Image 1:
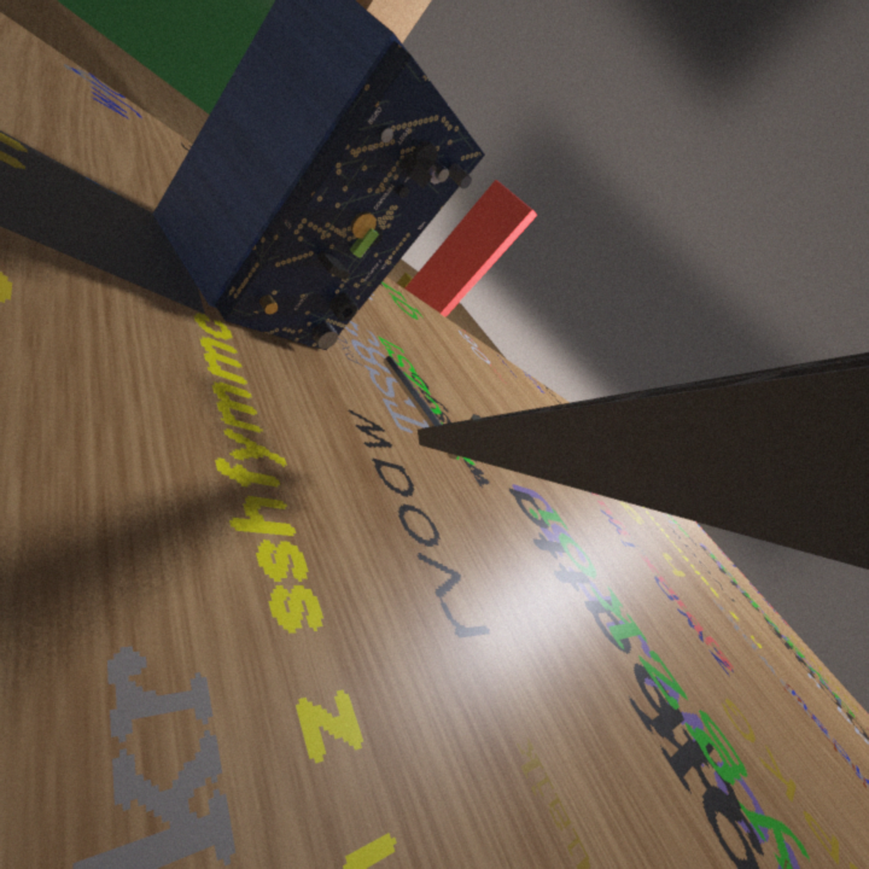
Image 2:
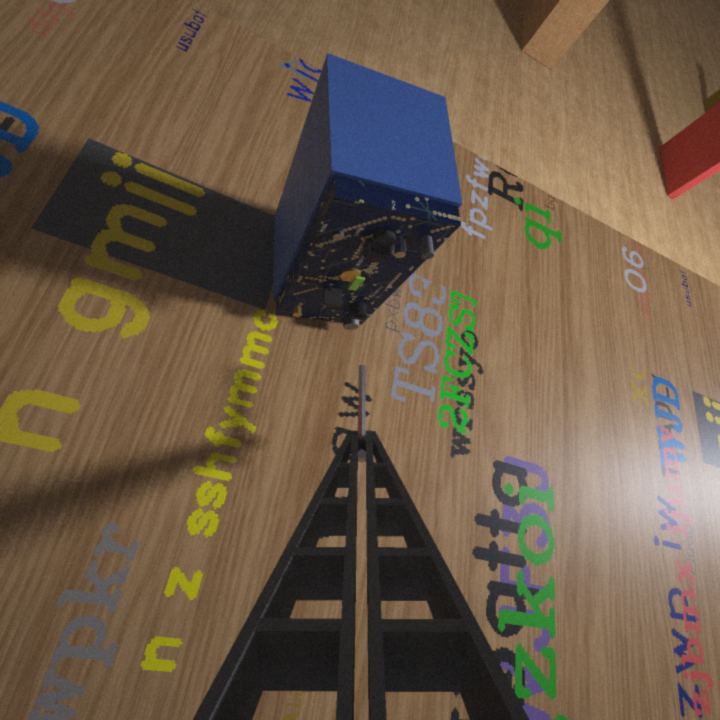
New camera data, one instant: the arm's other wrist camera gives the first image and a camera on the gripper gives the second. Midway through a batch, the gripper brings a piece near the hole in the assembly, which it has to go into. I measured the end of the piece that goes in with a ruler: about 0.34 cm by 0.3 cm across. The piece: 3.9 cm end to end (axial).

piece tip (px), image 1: (387, 359)
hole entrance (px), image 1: (347, 312)
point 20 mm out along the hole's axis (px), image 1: (380, 354)
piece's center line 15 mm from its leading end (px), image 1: (412, 393)
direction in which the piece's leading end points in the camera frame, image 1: [-0.53, -0.73, 0.42]
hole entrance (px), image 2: (358, 316)
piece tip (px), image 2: (362, 365)
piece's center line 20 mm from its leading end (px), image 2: (361, 413)
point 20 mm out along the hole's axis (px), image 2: (360, 359)
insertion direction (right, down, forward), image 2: [-0.05, -0.95, 0.31]
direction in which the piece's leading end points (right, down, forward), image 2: [0.00, -0.94, 0.34]
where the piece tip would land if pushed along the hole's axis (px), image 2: (359, 315)
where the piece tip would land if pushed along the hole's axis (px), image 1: (349, 310)

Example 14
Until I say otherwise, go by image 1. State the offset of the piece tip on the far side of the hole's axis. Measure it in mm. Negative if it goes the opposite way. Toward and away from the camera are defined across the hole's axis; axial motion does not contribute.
-0.2

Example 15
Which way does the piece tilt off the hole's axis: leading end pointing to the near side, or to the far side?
far side

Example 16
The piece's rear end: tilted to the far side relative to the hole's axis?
no

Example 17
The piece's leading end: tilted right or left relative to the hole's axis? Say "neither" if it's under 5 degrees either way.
neither

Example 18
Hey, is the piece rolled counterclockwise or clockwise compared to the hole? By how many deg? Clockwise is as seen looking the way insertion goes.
Can't tell exactly from this view: somewhere between 17 degrees counterclockwise and 56 degrees counterclockwise. I'd look again from closer, or from another side.

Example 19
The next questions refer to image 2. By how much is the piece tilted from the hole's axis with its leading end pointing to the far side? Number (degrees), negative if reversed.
2

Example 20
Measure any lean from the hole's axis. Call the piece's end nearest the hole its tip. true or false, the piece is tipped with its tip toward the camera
false
